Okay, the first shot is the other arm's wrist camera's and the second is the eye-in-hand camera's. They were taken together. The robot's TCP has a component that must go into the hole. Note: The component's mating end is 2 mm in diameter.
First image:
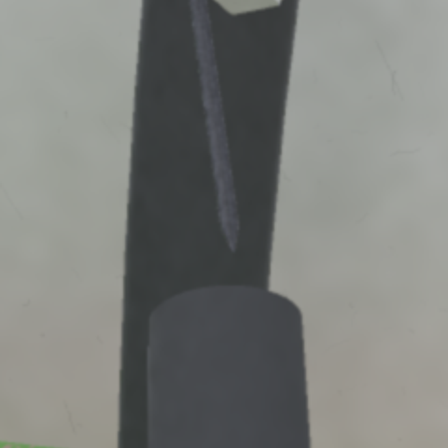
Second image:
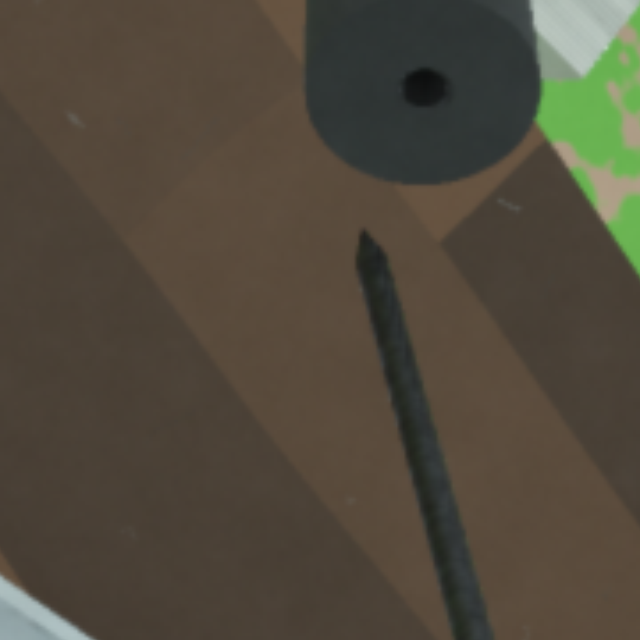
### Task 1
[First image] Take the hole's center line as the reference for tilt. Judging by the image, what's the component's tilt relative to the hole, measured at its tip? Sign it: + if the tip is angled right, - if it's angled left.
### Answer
5°

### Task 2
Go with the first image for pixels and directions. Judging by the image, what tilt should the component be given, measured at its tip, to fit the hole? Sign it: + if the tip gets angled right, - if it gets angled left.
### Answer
-5°

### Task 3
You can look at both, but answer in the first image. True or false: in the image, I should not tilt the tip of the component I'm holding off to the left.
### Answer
False

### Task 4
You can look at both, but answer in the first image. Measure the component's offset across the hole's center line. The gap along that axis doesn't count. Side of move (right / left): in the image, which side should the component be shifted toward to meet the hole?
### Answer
Left

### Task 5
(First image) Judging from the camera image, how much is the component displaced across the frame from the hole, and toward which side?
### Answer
1.0 mm toward the right

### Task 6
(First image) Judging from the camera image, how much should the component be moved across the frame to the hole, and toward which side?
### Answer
1.0 mm toward the left

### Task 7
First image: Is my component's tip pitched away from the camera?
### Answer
Yes.

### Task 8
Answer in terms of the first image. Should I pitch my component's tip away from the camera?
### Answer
No.

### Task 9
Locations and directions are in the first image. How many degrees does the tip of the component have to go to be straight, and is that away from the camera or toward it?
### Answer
6°, toward the camera

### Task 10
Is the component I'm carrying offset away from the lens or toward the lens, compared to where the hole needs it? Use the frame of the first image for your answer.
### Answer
It's offset away from the lens.
